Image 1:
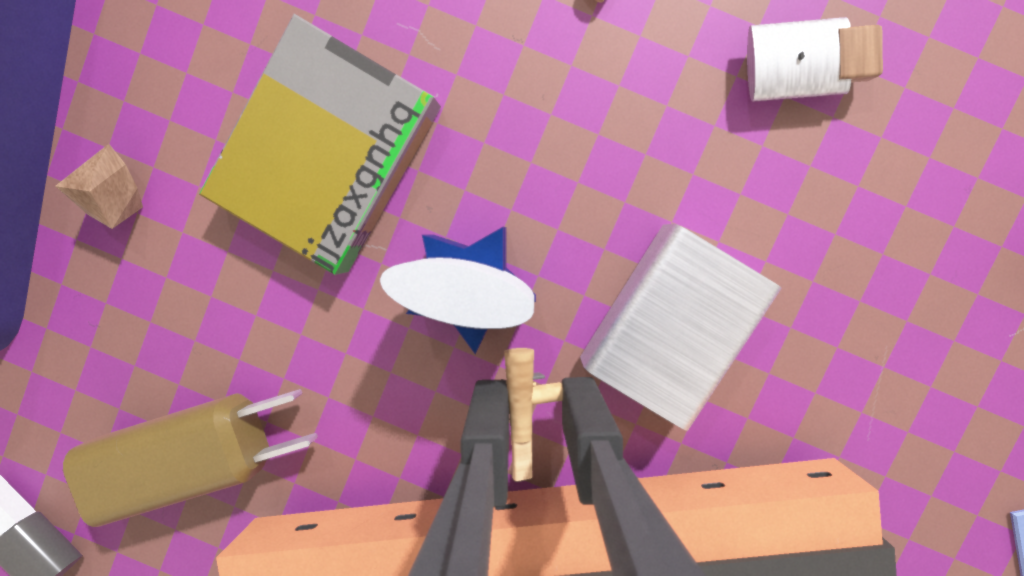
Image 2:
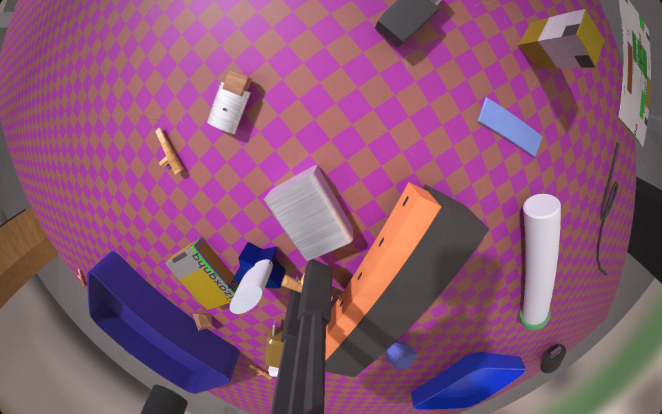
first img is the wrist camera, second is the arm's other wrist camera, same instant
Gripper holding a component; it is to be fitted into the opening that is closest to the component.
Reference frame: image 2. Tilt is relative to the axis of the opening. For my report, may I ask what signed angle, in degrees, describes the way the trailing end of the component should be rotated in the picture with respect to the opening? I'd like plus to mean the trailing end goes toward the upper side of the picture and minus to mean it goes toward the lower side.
-3°
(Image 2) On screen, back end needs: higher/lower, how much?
Lower, 3°
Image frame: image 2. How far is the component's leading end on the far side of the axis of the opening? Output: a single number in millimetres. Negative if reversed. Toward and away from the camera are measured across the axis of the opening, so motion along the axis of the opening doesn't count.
-7.3
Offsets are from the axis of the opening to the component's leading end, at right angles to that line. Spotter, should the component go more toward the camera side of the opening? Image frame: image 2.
No
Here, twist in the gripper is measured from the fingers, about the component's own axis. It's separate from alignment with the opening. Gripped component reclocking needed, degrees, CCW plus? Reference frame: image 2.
-21°
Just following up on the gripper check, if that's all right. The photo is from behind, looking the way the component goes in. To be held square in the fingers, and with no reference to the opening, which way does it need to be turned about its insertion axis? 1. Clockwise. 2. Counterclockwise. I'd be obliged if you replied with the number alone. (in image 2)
1
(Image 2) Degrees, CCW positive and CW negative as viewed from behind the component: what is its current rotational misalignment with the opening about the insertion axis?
23°
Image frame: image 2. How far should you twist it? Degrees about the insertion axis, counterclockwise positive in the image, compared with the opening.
-23
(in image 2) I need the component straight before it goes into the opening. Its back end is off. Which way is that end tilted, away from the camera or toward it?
Toward the camera.
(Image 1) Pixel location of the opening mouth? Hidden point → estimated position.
(506, 506)
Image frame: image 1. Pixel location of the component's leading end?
(522, 477)
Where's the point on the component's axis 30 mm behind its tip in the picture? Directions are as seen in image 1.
(519, 356)
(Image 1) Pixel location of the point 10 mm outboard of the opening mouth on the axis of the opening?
(501, 468)
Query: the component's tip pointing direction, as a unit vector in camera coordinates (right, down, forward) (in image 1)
[0.03, 0.99, 0.11]
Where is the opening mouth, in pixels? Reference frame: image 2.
(341, 303)
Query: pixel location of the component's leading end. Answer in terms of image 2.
(331, 299)
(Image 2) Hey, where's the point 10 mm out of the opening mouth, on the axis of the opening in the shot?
(327, 299)
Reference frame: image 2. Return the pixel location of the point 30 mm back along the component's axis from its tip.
(285, 280)
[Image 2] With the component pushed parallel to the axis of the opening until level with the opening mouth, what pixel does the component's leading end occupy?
(344, 303)
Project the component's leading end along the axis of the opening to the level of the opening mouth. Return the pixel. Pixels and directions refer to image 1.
(527, 513)
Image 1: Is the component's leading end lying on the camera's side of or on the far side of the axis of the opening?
camera's side
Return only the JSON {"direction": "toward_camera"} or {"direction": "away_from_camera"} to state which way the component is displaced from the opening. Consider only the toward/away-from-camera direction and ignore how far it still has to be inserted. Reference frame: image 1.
{"direction": "toward_camera"}
